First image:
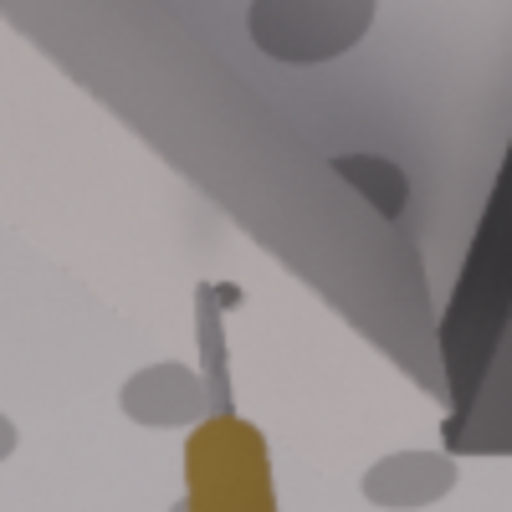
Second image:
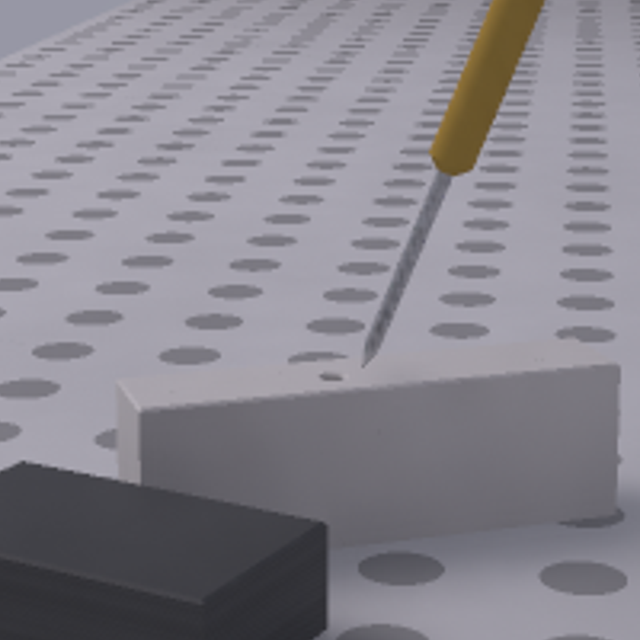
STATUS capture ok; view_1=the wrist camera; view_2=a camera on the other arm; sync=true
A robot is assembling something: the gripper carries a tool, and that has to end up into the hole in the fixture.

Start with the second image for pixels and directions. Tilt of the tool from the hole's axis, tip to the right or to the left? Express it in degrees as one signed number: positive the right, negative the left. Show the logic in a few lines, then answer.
Tip at (363, 367)
50 mm back along its center line: (473, 107)
If it were straight, that would be at (363, 81)
The difference has a component of 109.0 px to the right
At about 6.0 px/mm, that's 109.0 / 6.0 = 18.2 mm
Its rear end leans asin(18.2 / 50) = 21° that way, so its tip points to the left
So: -21
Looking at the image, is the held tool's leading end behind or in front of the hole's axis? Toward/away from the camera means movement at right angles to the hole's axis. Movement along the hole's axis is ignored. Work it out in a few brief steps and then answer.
The second image: tip at (363, 367), hole at (333, 376)
The first image: tip at (204, 280), hole at (225, 297)
Let g be the gap along the axis, d the offset away from the second image's camera, and s the offset to the right in the second image
s ≈ 5.1 mm
In the second image it looks 1.6 mm out along the axis: 0.96 g + 0.29 d = 1.6
In the first image it looks -2.1 mm across the axis (right is positive): -0.97 d - 0.23 s = -2.1
Solving: g = 1.4 mm, d = 1.0 mm
So: behind
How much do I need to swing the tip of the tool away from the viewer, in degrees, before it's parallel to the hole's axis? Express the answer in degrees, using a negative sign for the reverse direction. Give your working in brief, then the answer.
If it were straight, the tool would be seen about 74° from end-on
It's seen about 69° from end-on
Its rear end leans 74 - 69 = 5° toward the viewer, so its tip points away from the viewer
So: -5
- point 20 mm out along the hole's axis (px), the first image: (241, 432)
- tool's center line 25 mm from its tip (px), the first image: (216, 380)
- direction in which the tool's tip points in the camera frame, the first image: [0.06, -0.53, 0.85]
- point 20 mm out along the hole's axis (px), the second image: (333, 264)
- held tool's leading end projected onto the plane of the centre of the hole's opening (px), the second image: (363, 375)
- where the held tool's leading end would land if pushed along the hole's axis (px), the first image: (203, 271)
